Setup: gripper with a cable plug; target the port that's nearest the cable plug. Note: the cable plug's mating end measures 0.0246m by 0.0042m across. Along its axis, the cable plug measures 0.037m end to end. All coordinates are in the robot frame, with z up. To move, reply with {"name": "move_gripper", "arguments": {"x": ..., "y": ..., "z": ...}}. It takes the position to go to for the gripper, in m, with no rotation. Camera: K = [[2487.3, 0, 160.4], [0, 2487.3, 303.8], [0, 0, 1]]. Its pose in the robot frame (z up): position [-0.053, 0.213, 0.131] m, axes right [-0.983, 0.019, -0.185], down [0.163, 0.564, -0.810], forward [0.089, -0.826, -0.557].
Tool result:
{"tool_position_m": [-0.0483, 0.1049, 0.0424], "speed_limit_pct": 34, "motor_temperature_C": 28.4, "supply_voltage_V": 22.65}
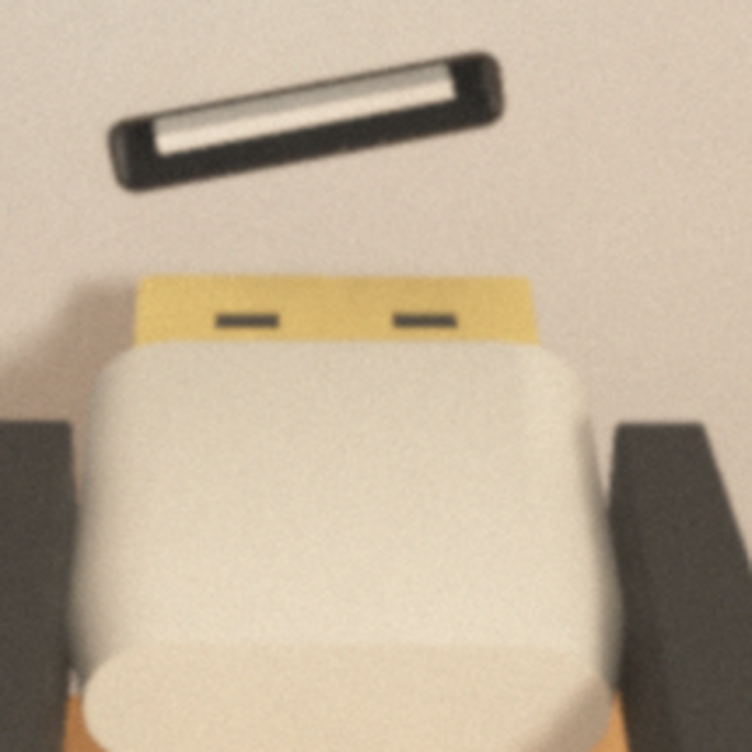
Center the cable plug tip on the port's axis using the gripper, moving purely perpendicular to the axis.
{"name": "move_gripper", "arguments": {"x": -0.0487, "y": 0.1049, "z": 0.0483}}
